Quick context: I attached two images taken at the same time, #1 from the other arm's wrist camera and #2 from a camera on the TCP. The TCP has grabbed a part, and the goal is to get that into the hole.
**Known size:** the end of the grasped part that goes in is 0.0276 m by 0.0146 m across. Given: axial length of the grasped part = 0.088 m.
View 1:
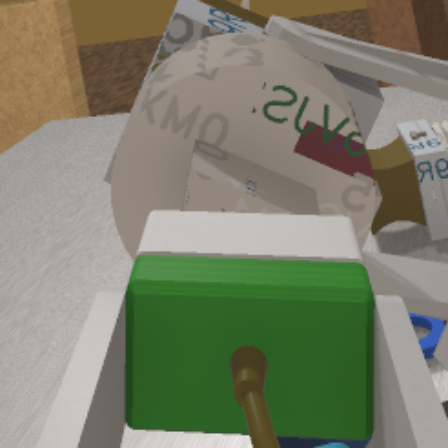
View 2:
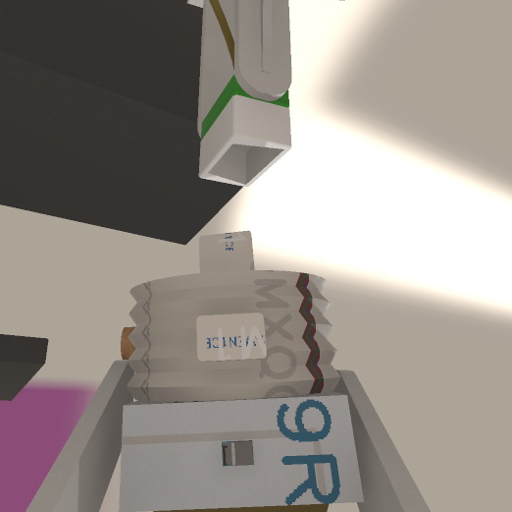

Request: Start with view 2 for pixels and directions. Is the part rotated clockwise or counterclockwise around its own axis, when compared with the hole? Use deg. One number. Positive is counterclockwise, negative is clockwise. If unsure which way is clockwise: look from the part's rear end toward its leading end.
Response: 23
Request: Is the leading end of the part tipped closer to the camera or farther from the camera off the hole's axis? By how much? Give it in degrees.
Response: 3° closer
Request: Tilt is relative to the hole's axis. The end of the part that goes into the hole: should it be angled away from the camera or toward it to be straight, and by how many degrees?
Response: Away from the camera, 3°
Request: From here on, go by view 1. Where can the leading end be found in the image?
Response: (241, 228)
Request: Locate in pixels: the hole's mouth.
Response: (249, 274)
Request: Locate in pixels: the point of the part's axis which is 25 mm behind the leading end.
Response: (242, 169)
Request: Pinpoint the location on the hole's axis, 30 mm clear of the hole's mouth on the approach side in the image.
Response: (250, 199)
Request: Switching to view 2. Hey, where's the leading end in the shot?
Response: (225, 243)
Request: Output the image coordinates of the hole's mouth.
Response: (241, 163)
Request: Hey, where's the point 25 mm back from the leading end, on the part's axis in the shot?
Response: (230, 333)
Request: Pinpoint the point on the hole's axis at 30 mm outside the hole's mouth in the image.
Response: (241, 253)
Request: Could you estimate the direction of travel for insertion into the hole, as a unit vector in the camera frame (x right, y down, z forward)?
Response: [0.04, -0.87, 0.49]
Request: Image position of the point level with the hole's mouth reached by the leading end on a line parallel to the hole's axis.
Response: (227, 163)
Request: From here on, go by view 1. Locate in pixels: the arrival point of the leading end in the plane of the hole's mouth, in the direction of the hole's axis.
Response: (239, 303)
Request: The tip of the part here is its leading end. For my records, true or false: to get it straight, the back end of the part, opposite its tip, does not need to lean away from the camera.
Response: False
